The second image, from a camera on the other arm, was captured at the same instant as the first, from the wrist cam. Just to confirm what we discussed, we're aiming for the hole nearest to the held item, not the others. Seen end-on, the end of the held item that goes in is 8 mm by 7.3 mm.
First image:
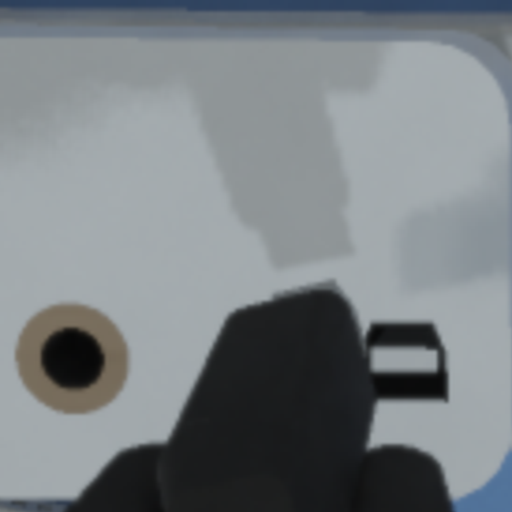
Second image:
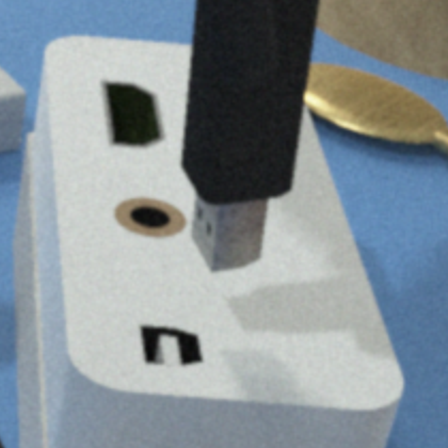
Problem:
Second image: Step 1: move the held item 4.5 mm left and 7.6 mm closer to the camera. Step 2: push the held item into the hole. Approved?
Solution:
No. Tilt the held item's back end 5° right and 6° farther from the camera, pivoting on its tip. Turn it 13° clockwise, as seen from its back end. Then make that move, and slide it straight in.
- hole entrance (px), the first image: [403, 361]
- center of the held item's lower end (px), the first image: [314, 323]
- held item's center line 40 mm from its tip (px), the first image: [258, 492]
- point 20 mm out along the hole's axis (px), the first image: [372, 412]
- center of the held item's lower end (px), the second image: [226, 251]
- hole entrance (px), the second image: [171, 346]
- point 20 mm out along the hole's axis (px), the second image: [197, 221]
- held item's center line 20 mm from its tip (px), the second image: [241, 126]
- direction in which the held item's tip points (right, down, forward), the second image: [0.02, 0.78, 0.62]
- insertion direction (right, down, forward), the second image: [-0.08, 0.82, 0.56]
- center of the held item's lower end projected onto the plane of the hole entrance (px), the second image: [211, 321]
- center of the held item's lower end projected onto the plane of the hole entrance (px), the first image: [336, 298]
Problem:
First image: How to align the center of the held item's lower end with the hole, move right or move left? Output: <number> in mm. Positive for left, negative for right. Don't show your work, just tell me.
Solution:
-6.3
